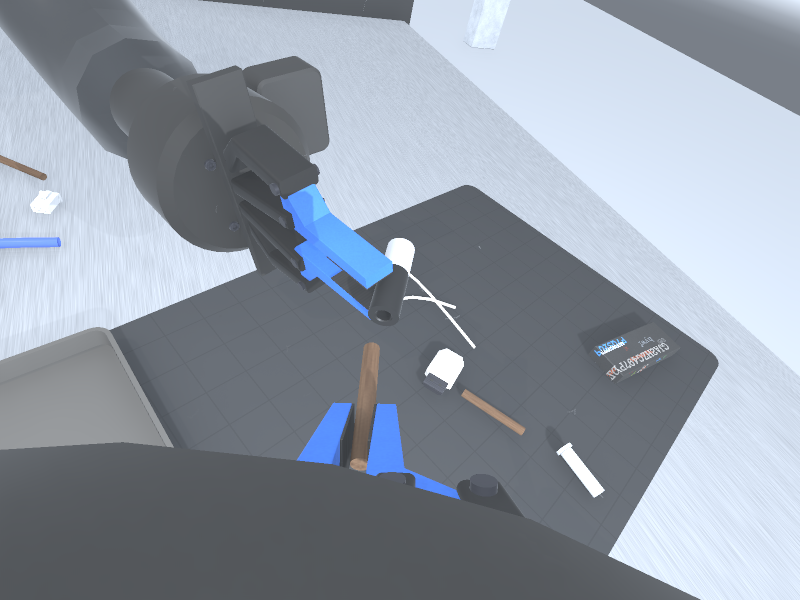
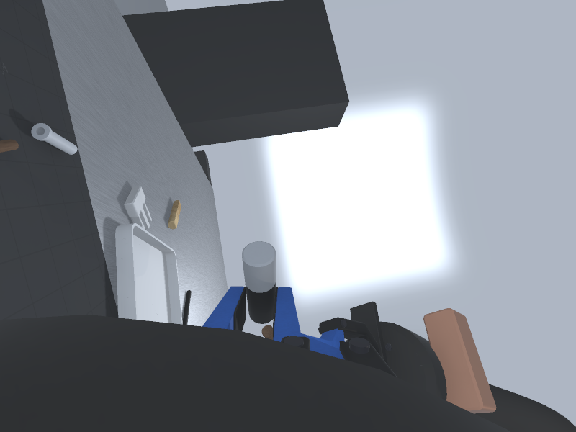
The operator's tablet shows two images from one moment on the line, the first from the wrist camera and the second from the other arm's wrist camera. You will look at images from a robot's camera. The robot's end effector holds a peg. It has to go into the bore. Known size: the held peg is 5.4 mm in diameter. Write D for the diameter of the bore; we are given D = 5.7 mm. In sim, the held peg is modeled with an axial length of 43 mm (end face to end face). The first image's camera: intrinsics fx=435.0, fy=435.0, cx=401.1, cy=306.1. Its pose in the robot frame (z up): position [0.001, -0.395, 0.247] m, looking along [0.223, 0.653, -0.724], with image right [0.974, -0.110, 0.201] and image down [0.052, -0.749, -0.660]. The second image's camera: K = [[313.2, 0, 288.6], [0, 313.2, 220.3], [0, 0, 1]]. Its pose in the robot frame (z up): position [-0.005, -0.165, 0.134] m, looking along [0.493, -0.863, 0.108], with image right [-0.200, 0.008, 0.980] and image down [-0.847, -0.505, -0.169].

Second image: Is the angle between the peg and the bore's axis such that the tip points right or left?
left

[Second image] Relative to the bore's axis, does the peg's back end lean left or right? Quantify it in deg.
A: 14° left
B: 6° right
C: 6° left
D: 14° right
D

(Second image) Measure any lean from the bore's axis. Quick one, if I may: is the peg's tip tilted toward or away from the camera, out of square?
Toward

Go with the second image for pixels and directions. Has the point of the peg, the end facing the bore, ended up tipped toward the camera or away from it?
Toward the camera

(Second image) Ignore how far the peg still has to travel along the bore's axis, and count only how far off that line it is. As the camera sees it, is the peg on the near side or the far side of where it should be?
the near side

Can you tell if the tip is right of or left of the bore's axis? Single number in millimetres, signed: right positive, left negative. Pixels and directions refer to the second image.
1.7

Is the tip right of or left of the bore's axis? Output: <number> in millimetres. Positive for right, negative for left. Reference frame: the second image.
1.7
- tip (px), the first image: x=371, y=348
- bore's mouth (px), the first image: x=383, y=316
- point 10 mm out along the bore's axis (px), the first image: x=377, y=338
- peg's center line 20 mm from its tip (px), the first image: x=367, y=394
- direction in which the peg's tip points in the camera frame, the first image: [0.01, -0.60, 0.80]
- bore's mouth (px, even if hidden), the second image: x=262, y=311
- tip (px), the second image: x=267, y=331
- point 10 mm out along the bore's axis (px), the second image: x=263, y=323
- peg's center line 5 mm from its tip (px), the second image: x=270, y=334
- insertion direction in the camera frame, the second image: [0.02, -0.73, -0.69]
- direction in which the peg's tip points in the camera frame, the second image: [-0.20, -0.59, -0.78]
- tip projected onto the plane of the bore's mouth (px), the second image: x=266, y=312
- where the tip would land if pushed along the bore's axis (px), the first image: x=381, y=312
